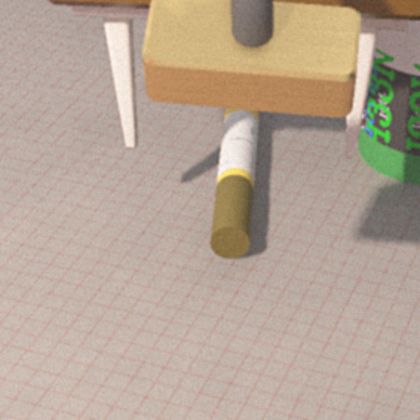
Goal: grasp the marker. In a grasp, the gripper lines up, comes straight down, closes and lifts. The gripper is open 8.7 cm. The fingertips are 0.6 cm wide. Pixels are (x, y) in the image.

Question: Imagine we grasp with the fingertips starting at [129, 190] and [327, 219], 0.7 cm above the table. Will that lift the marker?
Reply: Yes
